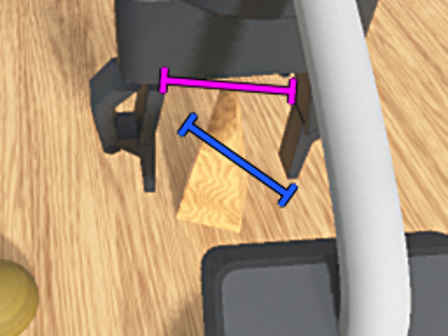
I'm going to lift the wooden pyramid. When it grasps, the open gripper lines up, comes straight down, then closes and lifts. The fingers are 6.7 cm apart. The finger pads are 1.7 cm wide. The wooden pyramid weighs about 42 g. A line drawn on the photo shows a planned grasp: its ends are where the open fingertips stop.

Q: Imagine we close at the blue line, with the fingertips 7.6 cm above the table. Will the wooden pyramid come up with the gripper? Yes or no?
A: No
